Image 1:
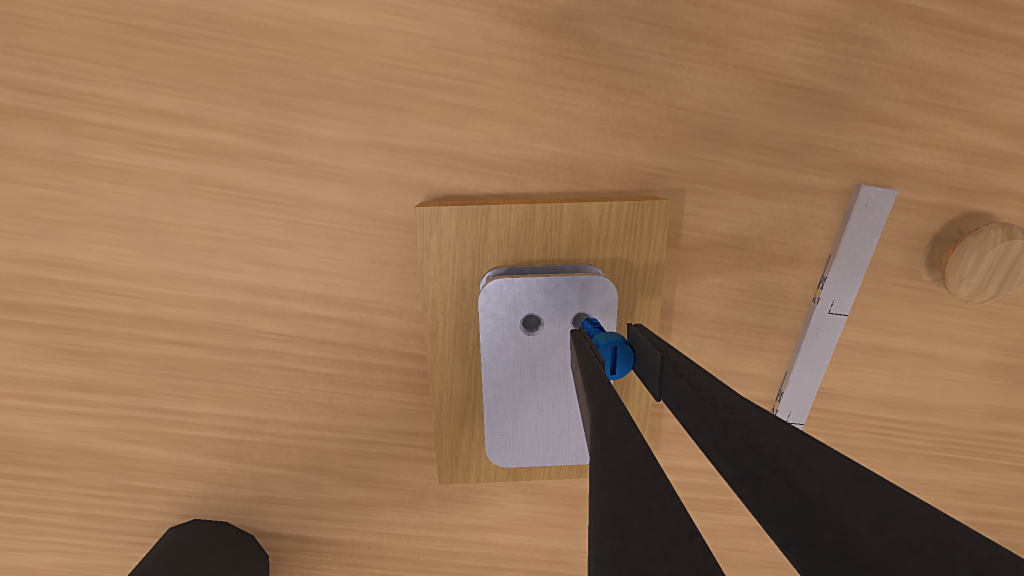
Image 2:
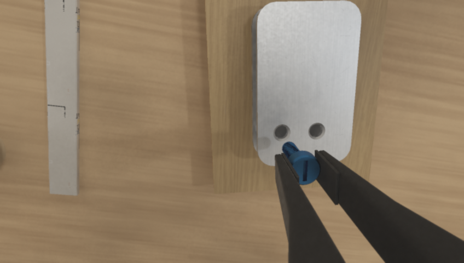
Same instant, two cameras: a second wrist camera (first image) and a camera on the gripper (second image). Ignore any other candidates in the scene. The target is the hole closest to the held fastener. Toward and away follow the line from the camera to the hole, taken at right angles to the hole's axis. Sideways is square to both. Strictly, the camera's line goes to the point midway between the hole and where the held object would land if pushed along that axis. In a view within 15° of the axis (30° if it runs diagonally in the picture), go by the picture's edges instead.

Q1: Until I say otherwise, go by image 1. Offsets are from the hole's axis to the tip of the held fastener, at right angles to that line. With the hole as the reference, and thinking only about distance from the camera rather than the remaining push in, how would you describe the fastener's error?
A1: Closer to the camera than the target
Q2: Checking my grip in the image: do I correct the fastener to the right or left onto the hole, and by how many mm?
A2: Left, 2.0 mm
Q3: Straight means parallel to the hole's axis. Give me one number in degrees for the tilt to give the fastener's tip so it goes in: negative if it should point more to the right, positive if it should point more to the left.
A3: -2°
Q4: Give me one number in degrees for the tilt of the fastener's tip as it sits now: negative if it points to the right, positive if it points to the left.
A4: +2°
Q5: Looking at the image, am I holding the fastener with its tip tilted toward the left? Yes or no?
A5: Yes
